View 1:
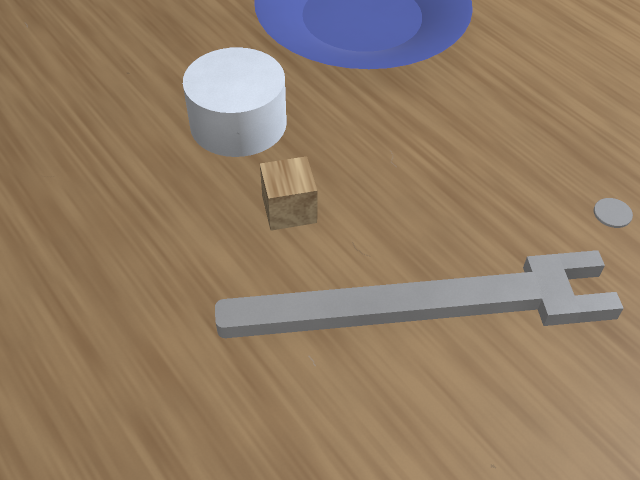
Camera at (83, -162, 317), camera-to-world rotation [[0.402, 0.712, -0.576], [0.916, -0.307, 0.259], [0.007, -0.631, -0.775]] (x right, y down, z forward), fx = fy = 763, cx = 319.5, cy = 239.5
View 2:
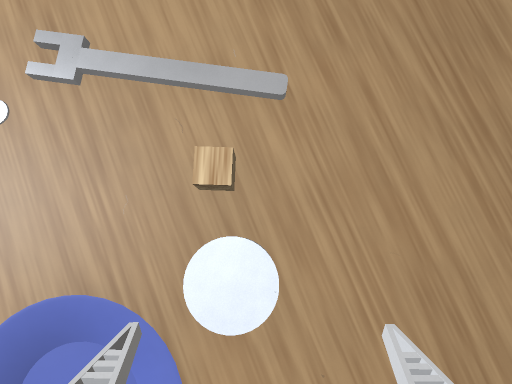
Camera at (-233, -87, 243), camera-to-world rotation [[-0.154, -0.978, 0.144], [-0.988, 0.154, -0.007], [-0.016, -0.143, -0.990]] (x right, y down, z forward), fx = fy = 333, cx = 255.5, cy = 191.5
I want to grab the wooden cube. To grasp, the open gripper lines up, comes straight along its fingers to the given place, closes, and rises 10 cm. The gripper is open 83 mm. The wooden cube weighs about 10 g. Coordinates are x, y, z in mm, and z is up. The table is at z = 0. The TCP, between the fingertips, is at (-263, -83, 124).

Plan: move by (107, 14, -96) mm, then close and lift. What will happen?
The fingers miss it, and close on air.

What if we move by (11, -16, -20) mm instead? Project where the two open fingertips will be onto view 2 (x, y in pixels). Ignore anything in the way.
(194, 282) and (399, 283)

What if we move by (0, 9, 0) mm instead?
(115, 332) and (358, 333)

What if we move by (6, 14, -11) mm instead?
(113, 309) and (333, 310)

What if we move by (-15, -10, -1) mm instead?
(174, 368) and (420, 370)
